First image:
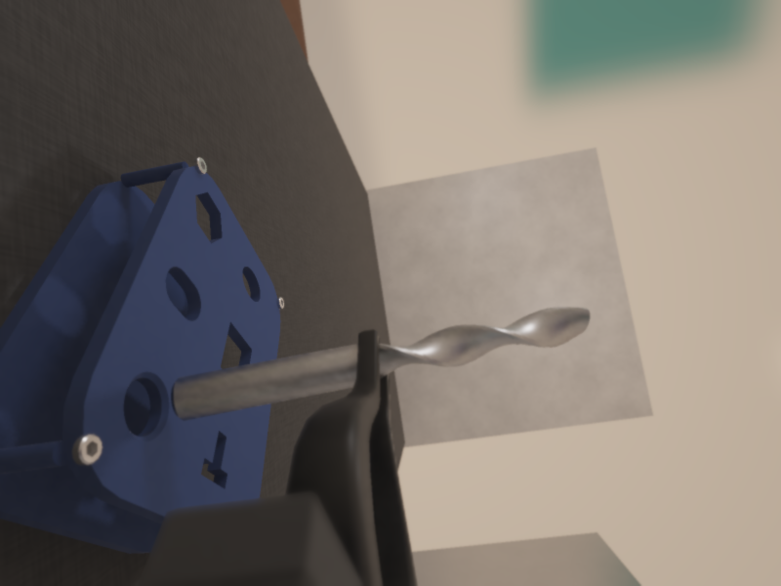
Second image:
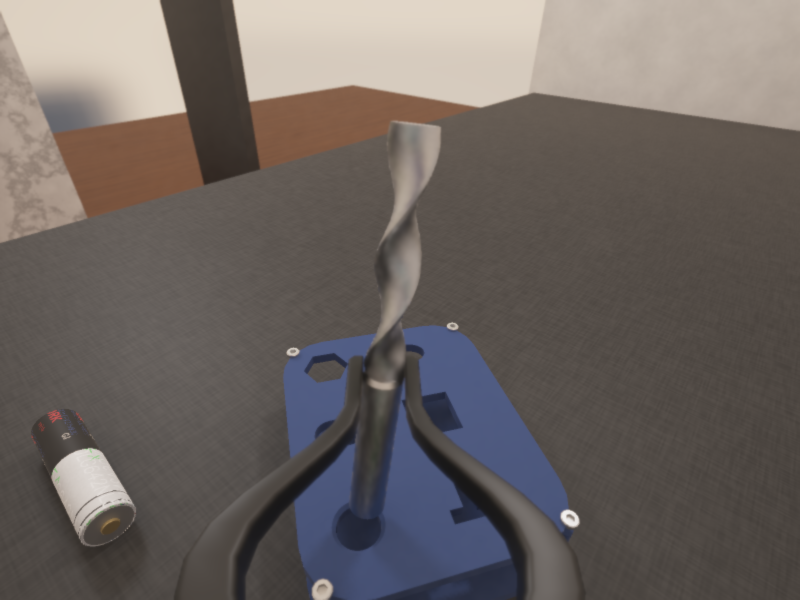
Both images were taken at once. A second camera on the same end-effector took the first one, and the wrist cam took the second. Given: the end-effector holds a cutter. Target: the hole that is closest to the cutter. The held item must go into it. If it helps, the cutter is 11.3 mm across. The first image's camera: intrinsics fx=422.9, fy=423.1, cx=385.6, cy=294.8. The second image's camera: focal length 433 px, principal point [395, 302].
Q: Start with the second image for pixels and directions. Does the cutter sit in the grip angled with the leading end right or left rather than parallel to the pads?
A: left
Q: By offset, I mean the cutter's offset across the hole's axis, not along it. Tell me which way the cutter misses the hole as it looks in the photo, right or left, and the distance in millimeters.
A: Right, 2.7 millimeters
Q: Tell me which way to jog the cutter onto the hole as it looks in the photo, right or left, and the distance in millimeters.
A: Left, 2.7 millimeters
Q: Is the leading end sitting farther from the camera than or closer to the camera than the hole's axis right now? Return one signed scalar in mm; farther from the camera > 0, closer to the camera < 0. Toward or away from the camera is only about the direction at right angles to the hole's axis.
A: 2.9
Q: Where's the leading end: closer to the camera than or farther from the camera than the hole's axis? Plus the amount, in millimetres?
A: 2.9 mm farther
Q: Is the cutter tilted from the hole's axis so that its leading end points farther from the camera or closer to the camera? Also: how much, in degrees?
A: 9° closer
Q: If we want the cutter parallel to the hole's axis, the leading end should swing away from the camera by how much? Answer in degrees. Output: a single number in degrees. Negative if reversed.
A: 9
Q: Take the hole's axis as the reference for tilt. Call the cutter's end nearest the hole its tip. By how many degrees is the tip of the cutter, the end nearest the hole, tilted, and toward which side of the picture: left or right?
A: 7° to the left
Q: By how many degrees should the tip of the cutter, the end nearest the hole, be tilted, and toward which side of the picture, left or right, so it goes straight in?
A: 7° to the right
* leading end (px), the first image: [178, 399]
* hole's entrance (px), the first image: [148, 405]
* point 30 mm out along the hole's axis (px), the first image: [262, 389]
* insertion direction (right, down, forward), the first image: [-0.98, 0.16, 0.09]
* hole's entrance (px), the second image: [358, 525]
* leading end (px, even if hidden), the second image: [366, 506]
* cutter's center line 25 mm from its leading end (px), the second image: [374, 446]
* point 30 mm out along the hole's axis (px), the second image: [355, 469]
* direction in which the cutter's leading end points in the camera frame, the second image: [-0.12, 0.90, 0.42]
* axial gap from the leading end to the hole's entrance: 5.6 mm
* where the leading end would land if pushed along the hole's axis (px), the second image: [366, 515]
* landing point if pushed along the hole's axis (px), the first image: [158, 402]
